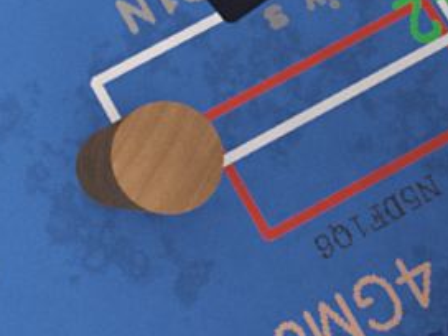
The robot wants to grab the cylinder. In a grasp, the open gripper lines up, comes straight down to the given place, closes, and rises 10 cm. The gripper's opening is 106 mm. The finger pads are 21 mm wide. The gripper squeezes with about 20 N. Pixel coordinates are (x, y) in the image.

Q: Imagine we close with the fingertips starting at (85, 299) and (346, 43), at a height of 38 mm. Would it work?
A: No
